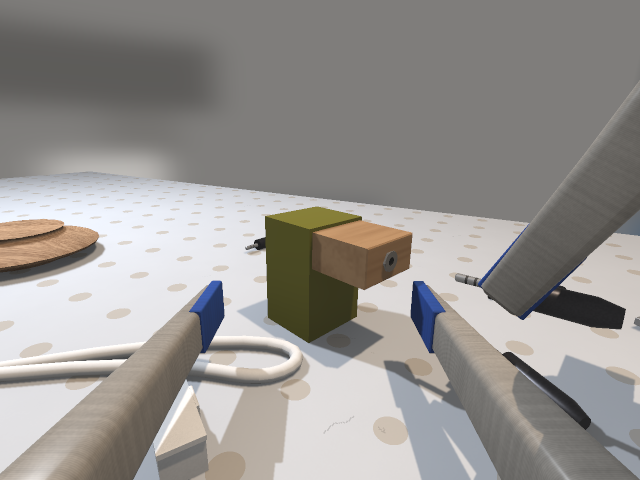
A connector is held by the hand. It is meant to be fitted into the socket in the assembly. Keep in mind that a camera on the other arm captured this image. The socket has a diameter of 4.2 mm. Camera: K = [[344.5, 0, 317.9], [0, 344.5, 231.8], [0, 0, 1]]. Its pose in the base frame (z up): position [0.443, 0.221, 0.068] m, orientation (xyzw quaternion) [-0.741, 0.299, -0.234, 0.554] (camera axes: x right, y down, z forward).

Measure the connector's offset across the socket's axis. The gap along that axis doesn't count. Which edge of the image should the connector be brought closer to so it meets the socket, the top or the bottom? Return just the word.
bottom
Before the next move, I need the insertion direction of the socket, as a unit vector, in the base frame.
[0.00, 1.00, 0.00]
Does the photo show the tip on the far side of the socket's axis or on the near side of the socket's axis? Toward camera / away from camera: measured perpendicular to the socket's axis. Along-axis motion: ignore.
far side
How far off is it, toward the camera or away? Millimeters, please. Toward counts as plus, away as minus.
-3 mm
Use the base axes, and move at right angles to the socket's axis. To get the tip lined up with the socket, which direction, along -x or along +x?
-x
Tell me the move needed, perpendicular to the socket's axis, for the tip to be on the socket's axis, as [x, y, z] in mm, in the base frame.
[-3.4, 0.0, -0.6]
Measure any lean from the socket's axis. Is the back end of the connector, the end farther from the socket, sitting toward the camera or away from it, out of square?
Away from it
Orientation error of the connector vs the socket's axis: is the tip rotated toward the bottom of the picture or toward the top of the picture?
down
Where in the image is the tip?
(455, 276)
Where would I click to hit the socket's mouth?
(391, 261)
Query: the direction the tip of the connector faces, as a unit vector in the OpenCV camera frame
[-0.74, -0.17, 0.66]
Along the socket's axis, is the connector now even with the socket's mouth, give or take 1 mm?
no
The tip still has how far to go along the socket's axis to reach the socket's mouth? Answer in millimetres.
29 mm
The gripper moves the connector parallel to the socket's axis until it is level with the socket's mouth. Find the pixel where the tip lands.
(395, 258)
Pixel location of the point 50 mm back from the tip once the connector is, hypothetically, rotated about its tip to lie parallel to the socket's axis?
(610, 323)
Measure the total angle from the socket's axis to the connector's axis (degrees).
3.3 degrees
